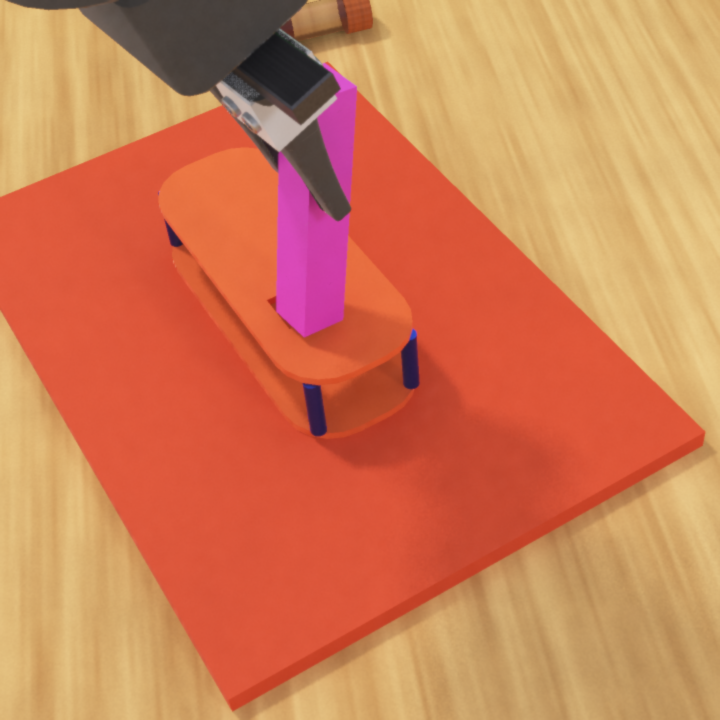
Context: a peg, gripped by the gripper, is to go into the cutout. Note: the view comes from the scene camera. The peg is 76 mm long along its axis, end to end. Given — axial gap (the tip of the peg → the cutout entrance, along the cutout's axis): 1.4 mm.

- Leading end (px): (309, 315)
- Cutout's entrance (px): (299, 304)
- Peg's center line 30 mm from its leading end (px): (312, 231)
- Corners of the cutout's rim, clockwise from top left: (266, 300), (308, 280), (332, 309), (289, 329)
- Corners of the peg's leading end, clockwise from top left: (276, 311), (314, 294), (343, 319), (304, 337)
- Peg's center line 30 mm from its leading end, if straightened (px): (298, 239)
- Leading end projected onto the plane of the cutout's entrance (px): (310, 318)
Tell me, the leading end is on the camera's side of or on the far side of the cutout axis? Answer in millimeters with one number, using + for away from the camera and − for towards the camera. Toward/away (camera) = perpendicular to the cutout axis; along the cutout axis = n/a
-6.4
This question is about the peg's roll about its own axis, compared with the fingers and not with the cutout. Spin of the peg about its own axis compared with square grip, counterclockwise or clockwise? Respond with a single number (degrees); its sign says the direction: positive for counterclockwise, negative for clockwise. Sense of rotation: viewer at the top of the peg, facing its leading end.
0.0
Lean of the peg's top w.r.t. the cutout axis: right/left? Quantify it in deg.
Right, 8.2°
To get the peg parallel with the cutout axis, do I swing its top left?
Yes
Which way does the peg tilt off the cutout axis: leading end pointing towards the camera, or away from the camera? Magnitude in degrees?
Towards, 5.6°
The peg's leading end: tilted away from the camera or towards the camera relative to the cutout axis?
Towards
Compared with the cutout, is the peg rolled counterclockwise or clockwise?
Counterclockwise
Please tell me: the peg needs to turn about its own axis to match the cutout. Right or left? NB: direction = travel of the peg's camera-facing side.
Left
